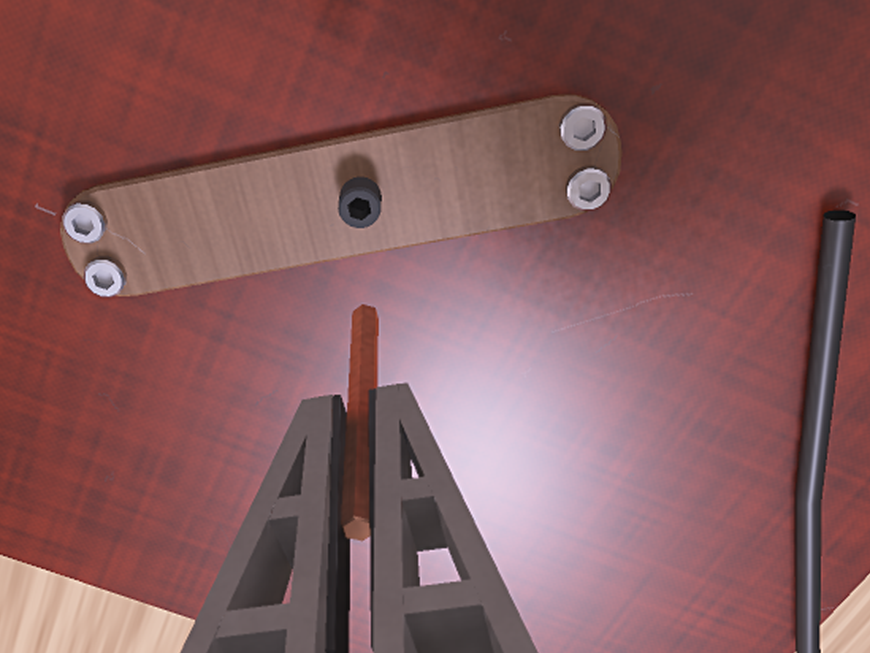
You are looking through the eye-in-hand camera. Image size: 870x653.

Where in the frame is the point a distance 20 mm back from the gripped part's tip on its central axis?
(362, 417)

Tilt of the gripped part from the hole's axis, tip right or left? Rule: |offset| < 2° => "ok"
ok

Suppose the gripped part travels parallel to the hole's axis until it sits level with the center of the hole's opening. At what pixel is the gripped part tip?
(371, 230)

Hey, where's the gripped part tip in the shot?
(365, 314)

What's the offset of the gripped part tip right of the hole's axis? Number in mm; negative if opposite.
2.0

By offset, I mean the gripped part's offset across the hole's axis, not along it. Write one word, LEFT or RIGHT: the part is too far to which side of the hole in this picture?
RIGHT

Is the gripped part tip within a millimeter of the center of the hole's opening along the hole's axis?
no

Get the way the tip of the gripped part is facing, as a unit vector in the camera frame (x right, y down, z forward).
[0.02, -0.59, 0.80]

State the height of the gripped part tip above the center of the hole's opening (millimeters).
28.0

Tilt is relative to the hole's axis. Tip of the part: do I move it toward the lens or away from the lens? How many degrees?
Away from the lens, 7°

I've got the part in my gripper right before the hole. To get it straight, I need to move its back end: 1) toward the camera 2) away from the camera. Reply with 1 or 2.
1

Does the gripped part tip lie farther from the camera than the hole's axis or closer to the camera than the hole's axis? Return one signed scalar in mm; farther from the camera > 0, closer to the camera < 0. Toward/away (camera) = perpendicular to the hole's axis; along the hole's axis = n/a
3.2

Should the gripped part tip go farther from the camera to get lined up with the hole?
no

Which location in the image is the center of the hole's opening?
(359, 208)
